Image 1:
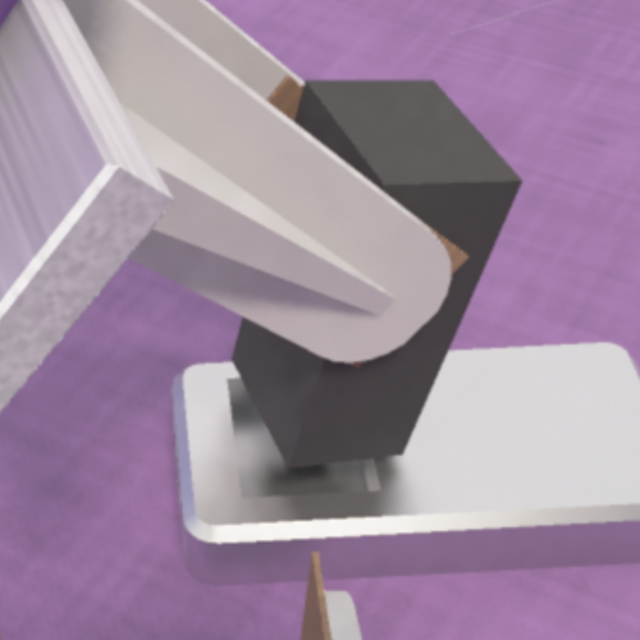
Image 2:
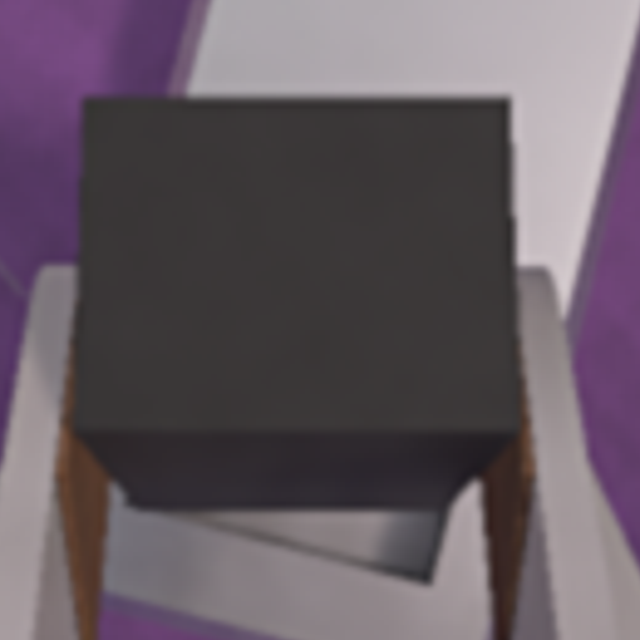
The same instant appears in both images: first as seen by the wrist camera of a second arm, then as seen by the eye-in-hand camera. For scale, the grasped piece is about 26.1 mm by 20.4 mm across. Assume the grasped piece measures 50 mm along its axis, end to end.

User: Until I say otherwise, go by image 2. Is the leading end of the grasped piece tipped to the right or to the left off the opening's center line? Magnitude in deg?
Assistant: 0.5° left
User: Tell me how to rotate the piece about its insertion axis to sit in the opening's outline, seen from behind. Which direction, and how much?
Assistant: Clockwise, 14.7 degrees
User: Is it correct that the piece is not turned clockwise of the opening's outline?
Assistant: Yes
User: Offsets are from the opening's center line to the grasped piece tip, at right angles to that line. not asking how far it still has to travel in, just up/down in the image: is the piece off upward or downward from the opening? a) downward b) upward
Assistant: b
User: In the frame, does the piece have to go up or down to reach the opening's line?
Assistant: It has to go down in the frame.
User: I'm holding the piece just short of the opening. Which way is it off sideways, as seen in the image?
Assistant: Left.
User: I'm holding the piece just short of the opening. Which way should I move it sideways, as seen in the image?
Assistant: Right.
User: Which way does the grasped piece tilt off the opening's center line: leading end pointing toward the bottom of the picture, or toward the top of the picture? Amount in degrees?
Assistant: 11.0° down
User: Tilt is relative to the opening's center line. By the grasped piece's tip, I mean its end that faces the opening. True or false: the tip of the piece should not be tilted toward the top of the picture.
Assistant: False
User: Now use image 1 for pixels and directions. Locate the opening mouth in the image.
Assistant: (300, 431)
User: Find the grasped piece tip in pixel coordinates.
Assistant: (314, 406)
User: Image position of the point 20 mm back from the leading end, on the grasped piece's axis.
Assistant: (348, 308)
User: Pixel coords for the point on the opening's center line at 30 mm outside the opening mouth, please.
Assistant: (314, 286)
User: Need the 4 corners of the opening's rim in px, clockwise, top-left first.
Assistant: (226, 378), (353, 371), (380, 490), (241, 498)
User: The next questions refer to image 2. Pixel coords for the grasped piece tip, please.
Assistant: (292, 391)
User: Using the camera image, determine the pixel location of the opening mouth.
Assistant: (309, 423)
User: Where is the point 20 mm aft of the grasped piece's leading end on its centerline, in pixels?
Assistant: (293, 348)
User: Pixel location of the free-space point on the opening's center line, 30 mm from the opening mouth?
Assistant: (312, 445)
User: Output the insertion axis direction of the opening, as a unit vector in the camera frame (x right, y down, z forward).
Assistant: [0.00, 0.07, 1.00]
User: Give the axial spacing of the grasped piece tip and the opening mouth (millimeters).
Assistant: 3
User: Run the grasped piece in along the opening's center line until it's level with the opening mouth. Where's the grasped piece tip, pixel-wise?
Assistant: (292, 389)
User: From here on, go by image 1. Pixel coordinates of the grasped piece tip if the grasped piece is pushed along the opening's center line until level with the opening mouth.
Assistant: (313, 421)
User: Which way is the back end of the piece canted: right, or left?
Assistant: It's canted right.
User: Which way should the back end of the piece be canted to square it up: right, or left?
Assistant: It should be canted left.
